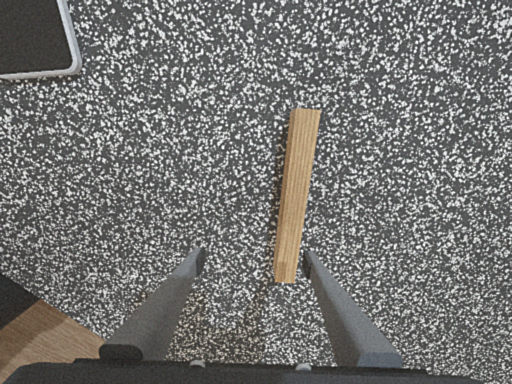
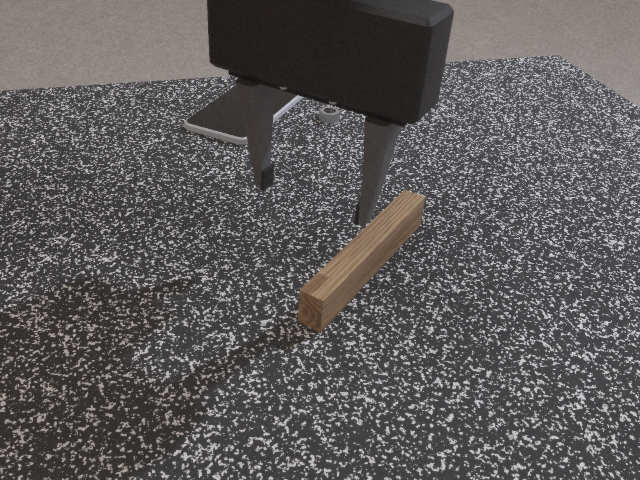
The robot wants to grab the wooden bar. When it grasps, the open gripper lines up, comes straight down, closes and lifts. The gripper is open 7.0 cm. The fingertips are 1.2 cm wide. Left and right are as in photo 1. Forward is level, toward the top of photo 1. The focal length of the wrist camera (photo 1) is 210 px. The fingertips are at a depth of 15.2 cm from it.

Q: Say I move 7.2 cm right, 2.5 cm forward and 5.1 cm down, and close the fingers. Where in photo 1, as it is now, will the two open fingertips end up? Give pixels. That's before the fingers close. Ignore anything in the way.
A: (294, 199) and (370, 202)

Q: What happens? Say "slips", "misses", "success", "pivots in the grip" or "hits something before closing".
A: hits something before closing

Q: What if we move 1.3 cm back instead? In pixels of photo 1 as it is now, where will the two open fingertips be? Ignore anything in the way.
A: (206, 269) and (301, 272)

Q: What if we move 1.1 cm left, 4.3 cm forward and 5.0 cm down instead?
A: (203, 180) and (281, 182)
